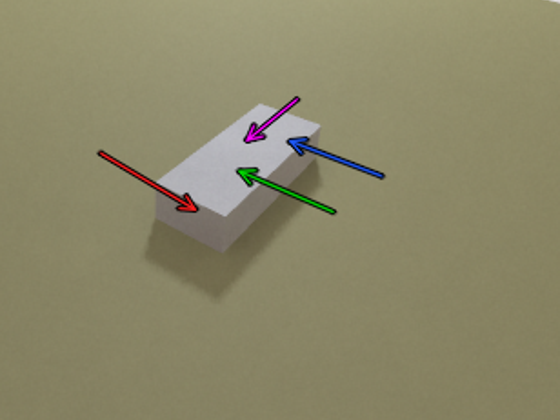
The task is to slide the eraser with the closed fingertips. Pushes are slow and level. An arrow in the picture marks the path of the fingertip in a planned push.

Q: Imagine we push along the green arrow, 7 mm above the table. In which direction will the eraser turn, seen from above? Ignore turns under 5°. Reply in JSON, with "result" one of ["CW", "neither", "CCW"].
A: {"result": "CW"}
